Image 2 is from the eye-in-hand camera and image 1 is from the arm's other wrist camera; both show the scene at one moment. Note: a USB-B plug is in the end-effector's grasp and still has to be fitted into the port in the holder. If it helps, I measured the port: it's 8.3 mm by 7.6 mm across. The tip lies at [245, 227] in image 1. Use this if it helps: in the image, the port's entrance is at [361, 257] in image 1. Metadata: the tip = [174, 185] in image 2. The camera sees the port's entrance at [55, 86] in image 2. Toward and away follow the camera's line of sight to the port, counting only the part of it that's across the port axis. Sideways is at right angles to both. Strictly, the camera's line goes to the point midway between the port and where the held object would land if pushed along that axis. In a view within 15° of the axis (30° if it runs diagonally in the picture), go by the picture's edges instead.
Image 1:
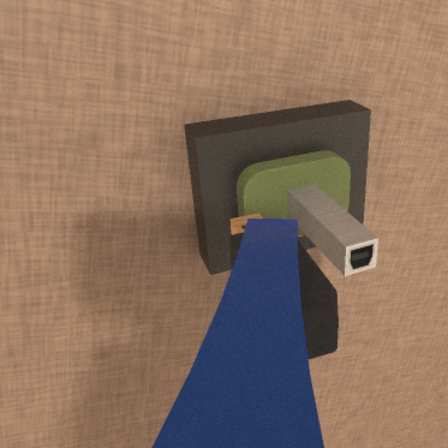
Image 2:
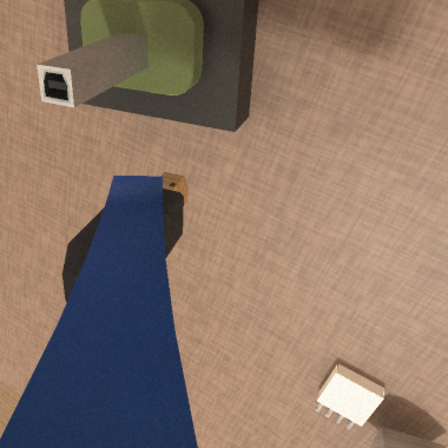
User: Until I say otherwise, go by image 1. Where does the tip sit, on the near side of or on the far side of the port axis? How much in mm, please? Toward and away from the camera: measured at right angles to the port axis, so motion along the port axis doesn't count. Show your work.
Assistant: Image 1: tip at [245, 227], port at [361, 257]
Image 2: tip at [174, 185], port at [55, 86]
Let g be the gap along the axis, d the offset away from image 1's camera, and s the offset to the right in image 1
s ≈ -18.9 mm
In image 1 it looks -27.3 mm out along the axis: 0.73 g + 0.69 d + 0.06 s = -27.3
In image 2 it looks 36.7 mm across the axis (down is positive): -0.99 d + 0.15 s = 36.7
Solving: g = 1.9 mm, d = -39.9 mm
Answer: near side, 39.9 mm
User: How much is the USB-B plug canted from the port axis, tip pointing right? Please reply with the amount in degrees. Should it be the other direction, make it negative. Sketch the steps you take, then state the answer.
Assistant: Tip at [245, 227]
30 mm back along its center line: [285, 293]
If it were straight, that would be at [292, 291]
The difference has a component of 6.8 px left
At about 4.65 px/mm, that's 6.8 / 4.65 = 1.5 mm
Its back end leans asin(1.5 / 30) = 3° that way, so its tip points right
Answer: +3
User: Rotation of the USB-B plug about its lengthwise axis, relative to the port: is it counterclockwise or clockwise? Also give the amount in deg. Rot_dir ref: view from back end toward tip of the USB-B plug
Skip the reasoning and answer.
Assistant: clockwise, 1°
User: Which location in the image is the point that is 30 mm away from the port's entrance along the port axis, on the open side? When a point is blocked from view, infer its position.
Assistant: [421, 314]
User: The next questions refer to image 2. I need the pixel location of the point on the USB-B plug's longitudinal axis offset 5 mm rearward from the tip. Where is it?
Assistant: [167, 194]
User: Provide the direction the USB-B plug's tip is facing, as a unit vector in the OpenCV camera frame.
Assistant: [0.41, -0.43, 0.80]
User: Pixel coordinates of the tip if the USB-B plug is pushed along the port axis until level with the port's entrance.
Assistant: [177, 182]
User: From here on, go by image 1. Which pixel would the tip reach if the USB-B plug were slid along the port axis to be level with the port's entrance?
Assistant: [243, 224]
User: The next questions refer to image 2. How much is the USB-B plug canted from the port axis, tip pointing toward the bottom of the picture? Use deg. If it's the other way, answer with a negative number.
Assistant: -2
